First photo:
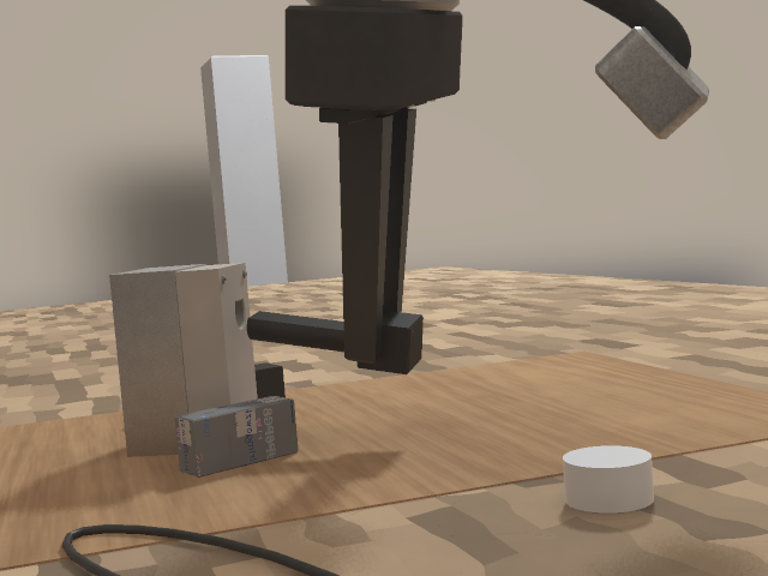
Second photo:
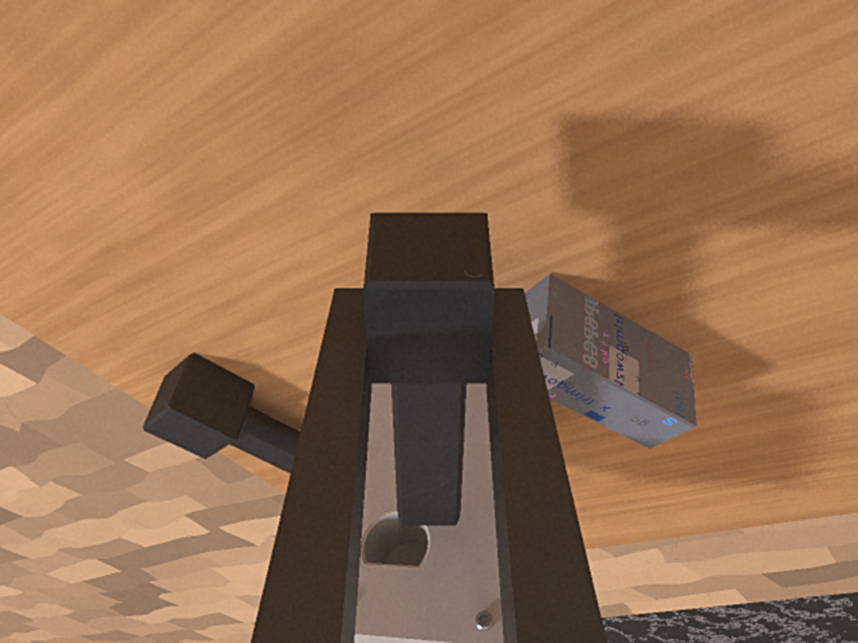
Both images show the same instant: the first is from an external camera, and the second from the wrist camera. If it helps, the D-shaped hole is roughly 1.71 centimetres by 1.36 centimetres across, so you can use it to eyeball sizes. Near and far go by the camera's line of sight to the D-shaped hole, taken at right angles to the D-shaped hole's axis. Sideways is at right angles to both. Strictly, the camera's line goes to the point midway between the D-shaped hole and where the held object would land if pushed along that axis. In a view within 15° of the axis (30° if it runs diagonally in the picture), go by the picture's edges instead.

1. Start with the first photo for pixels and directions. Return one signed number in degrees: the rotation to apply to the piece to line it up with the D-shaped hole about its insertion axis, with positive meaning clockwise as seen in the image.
9.4

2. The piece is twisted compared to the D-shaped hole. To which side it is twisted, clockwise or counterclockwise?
Counterclockwise

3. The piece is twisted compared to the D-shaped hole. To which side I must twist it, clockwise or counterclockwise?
Clockwise

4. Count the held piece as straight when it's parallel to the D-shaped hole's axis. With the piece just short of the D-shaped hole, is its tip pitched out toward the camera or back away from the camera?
Back away from the camera

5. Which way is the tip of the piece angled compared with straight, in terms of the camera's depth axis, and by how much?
Away from the camera, 9.6°

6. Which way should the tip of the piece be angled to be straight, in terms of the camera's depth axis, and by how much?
Toward the camera, 9.6°

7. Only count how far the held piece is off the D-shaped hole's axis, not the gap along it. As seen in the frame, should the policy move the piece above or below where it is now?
Above

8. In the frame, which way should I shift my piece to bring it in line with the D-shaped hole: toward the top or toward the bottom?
top

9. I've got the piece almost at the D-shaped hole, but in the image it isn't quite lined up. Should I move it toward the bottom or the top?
top

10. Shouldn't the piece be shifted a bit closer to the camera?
No

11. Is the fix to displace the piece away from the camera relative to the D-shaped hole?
Yes

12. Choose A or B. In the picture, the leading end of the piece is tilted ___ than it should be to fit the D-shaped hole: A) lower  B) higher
B

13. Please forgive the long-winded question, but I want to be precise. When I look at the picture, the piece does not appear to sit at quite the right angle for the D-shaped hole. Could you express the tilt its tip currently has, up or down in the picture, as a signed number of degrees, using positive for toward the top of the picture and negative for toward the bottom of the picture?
+10.1°
